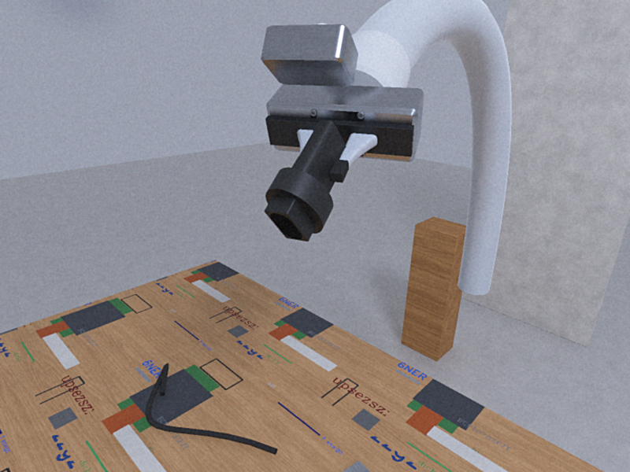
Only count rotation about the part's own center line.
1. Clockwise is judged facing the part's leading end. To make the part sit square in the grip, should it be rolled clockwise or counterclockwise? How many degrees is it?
16 degrees clockwise
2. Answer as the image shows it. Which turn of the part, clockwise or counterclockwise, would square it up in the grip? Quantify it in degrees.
16 degrees clockwise
